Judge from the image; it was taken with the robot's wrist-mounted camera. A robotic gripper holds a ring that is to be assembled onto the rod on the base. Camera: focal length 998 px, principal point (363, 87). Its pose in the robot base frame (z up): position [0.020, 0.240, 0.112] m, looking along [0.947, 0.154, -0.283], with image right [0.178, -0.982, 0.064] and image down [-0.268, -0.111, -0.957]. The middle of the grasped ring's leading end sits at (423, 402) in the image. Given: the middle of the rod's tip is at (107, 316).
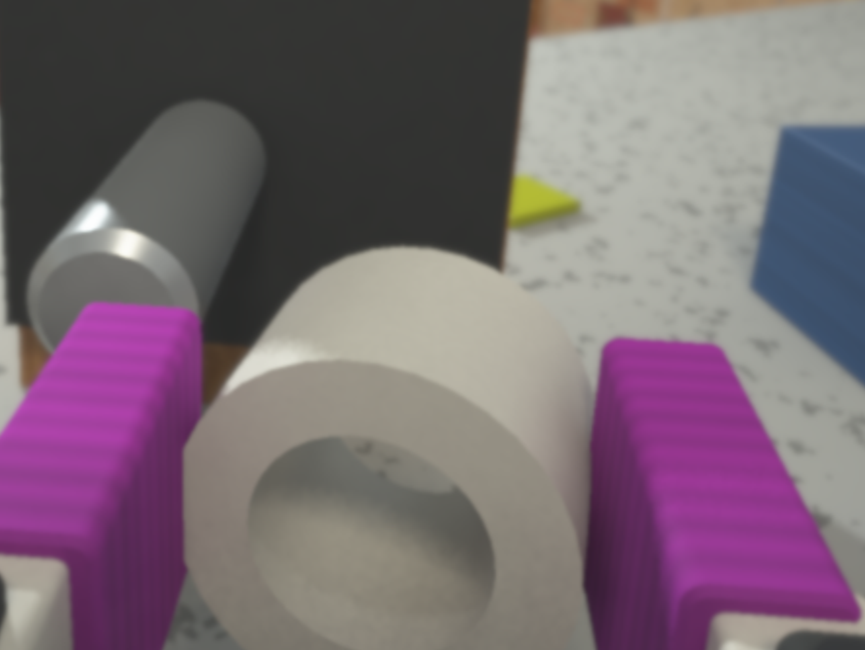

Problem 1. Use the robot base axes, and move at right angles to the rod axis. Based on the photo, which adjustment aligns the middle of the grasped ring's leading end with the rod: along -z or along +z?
-z

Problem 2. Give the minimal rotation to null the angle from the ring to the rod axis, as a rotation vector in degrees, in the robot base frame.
[0, 0, 12]

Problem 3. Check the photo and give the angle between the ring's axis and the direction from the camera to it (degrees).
34.7°

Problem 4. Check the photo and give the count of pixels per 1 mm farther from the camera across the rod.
7.7

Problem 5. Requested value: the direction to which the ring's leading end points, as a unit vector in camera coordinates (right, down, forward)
[0.27, -0.26, 0.93]

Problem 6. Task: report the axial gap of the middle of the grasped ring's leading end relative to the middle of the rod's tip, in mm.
12.6 mm

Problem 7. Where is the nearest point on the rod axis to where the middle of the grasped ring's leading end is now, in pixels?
(68, 378)

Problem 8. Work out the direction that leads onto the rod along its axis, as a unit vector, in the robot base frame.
[0.99, 0.12, 0.00]

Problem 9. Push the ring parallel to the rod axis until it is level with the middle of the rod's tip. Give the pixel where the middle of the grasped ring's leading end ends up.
(423, 336)

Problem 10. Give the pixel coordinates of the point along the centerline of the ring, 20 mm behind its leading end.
(371, 539)

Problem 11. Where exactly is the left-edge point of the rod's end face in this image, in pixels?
(39, 295)

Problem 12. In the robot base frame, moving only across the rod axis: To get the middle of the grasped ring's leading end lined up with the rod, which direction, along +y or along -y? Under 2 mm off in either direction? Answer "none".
+y

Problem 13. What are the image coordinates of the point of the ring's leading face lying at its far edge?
(375, 530)

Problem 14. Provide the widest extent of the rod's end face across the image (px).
142 px

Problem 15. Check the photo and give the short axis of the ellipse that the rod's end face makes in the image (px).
122 px
